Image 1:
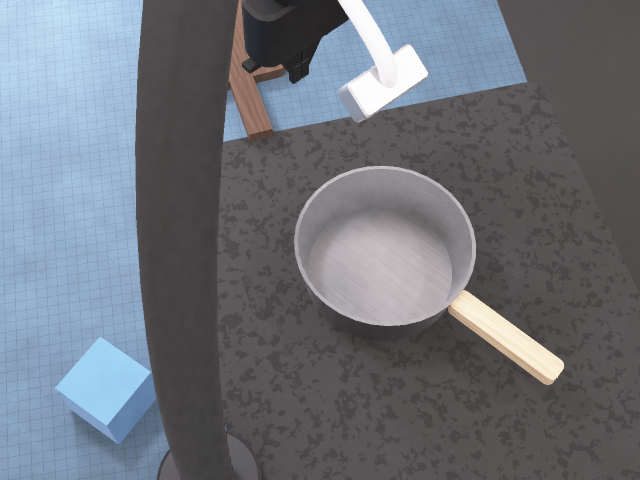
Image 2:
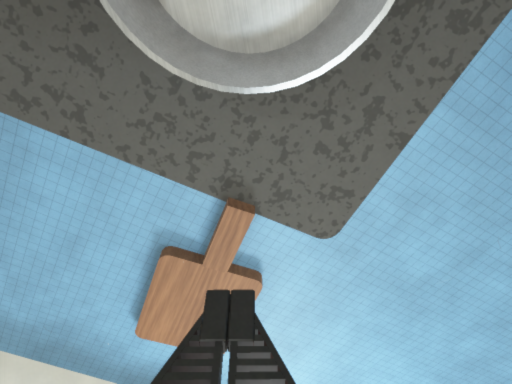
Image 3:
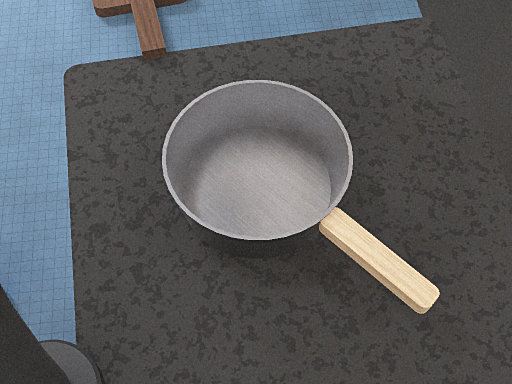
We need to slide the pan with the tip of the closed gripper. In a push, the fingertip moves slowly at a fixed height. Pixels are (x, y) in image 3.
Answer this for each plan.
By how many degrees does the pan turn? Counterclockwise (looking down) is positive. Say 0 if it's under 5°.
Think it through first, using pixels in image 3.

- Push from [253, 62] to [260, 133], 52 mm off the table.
Center of mass: [261, 180]
Looking along the push, its line passes 1 mm left of the center of mass.
That leaves almost no lever to turn it.
Answer: 0
